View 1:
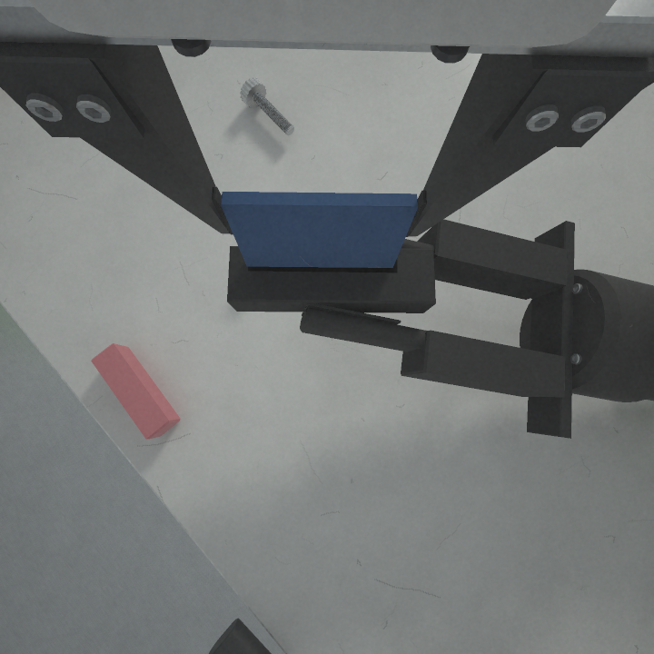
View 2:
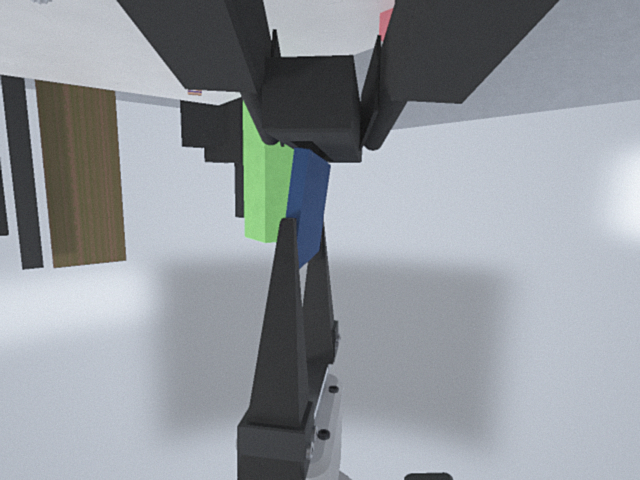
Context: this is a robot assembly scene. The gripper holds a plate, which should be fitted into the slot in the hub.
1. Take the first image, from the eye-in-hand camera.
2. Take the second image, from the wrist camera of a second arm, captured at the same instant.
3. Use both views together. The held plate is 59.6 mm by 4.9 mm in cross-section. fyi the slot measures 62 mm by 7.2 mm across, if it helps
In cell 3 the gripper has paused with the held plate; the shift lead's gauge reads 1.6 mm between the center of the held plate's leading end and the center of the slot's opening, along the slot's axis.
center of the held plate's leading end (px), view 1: [320, 262]
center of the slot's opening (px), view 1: [323, 263]
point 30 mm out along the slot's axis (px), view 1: [324, 232]
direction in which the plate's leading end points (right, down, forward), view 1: [-0.02, 0.29, 0.96]
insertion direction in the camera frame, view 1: [-0.02, 0.18, 0.98]
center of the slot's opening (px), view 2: [316, 153]
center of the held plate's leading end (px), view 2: [316, 157]
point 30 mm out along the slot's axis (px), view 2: [314, 229]
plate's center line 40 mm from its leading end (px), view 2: [302, 256]
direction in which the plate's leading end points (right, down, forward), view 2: [0.14, -0.98, -0.14]
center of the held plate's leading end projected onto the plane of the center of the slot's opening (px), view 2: [316, 153]
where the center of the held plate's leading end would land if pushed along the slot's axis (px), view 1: [320, 263]

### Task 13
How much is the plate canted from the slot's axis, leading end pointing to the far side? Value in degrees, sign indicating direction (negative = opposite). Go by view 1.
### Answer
-7

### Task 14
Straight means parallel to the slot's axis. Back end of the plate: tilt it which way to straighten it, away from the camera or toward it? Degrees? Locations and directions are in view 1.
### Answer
Toward the camera, 7°

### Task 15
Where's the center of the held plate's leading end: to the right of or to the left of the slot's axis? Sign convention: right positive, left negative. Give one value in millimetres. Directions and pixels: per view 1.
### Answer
-1.2

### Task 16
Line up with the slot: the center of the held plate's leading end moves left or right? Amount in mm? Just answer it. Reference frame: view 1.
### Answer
right, 1.2 mm

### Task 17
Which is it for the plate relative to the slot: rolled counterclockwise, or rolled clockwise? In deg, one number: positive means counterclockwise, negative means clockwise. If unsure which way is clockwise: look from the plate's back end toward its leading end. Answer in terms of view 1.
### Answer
0

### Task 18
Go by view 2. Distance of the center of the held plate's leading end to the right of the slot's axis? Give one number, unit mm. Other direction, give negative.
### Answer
0.1
